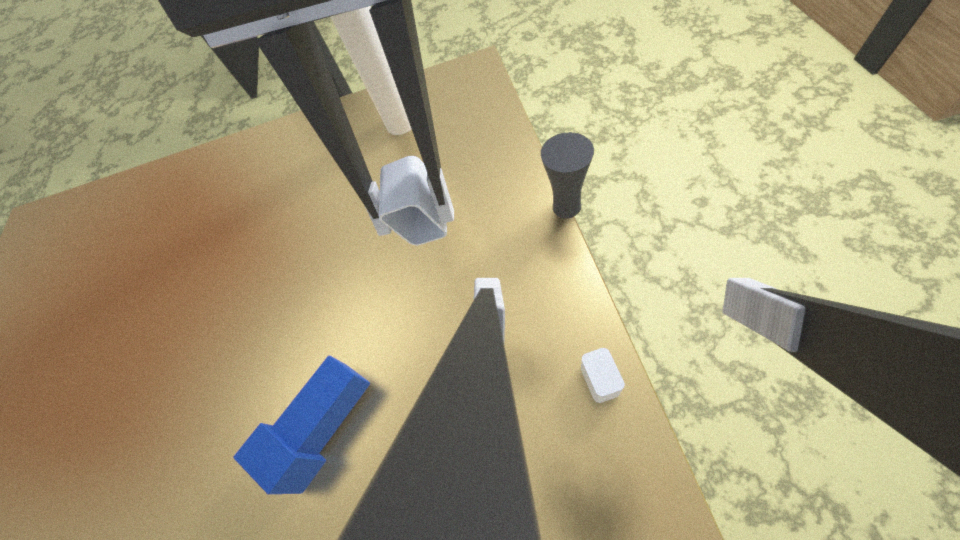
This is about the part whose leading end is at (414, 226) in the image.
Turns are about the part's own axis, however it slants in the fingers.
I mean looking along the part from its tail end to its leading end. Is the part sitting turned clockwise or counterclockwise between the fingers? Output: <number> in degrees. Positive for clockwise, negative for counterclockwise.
14
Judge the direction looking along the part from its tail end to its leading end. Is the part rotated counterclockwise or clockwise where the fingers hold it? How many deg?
14° clockwise
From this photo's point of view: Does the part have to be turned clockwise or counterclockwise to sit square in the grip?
Clockwise
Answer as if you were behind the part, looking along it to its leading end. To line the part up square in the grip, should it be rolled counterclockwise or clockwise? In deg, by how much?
14° counterclockwise
